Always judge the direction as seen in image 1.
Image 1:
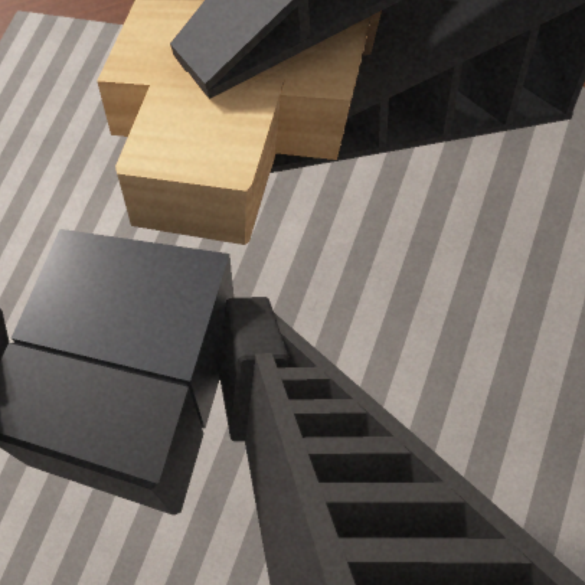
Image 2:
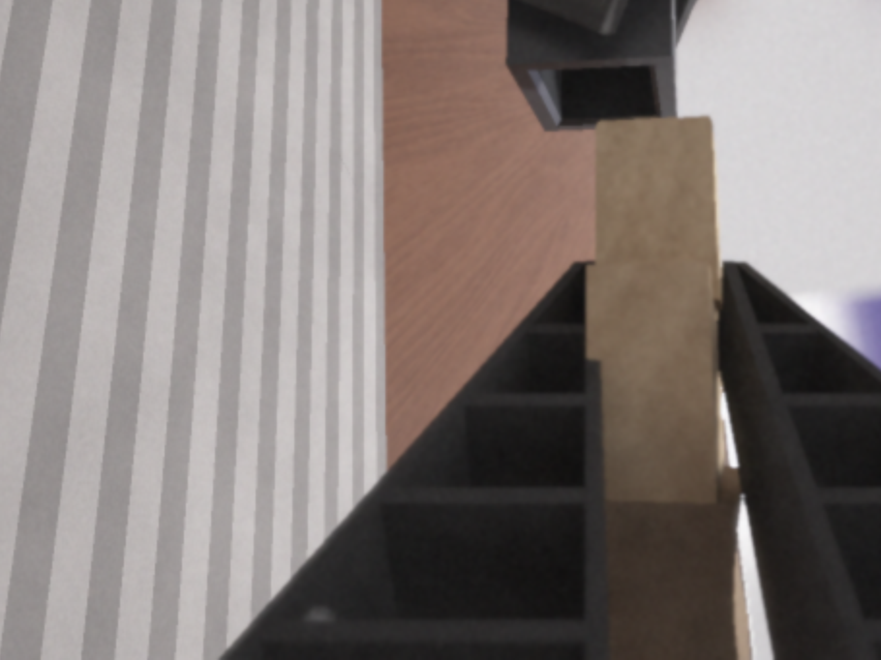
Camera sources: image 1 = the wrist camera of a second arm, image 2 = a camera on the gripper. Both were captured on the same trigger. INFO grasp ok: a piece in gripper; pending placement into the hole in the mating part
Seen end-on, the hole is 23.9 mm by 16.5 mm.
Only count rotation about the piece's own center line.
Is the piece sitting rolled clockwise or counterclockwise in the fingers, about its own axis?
clockwise

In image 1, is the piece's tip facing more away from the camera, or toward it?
toward
